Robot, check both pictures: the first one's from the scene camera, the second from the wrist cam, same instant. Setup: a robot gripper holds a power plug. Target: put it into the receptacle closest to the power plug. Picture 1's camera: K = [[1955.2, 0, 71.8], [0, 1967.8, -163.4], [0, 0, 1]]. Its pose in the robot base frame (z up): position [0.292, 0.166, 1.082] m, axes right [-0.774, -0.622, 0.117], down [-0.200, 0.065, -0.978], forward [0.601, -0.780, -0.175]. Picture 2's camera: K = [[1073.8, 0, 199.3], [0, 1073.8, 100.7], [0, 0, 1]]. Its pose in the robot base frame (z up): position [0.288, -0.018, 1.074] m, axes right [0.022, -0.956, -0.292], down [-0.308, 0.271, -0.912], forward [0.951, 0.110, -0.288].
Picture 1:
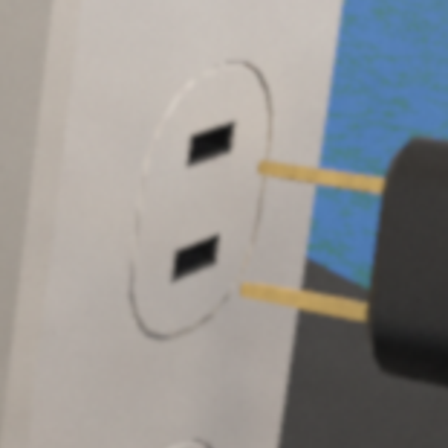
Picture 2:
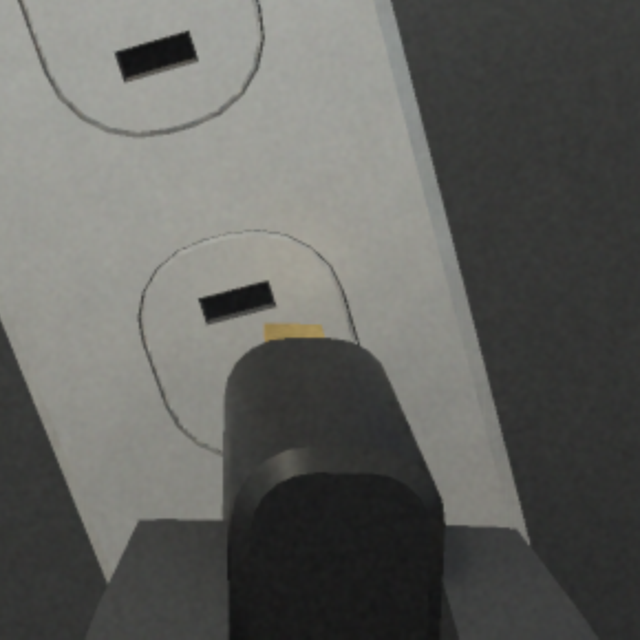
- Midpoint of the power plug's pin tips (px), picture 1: (261, 229)
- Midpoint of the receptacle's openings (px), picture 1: (203, 201)
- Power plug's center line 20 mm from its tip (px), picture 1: (436, 259)
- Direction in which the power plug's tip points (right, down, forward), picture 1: [-0.83, -0.04, 0.56]
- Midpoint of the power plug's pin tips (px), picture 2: (290, 383)
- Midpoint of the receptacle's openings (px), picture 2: (252, 349)
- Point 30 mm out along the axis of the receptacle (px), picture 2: (261, 525)
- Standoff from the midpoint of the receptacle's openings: 5.3 mm
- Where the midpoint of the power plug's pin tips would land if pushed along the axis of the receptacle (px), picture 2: (288, 358)
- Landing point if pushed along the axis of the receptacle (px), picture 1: (220, 213)
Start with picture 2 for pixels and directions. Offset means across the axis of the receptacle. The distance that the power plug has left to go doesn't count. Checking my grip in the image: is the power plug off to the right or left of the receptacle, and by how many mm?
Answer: Right, 4.0 mm
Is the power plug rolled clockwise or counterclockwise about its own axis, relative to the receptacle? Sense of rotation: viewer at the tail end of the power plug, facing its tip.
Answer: Clockwise
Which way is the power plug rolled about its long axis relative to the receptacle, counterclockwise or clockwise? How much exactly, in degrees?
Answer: Clockwise, 17.5°
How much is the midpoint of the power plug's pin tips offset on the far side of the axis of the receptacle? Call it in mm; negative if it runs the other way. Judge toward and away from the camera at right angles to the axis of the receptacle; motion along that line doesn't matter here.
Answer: 1.4
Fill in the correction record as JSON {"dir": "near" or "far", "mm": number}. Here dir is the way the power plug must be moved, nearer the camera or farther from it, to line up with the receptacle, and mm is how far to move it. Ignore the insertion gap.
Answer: {"dir": "near", "mm": 1.4}
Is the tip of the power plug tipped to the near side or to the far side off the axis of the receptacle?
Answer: Far side
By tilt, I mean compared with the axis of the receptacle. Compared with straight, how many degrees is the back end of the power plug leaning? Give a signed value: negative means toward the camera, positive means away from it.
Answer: -9.7°
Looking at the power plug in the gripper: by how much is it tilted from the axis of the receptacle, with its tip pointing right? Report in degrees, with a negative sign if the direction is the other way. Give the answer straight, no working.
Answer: -2.1
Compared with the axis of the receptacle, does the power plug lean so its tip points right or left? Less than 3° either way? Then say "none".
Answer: none
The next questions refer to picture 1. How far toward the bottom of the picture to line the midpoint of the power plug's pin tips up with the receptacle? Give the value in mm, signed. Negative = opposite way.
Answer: -0.6
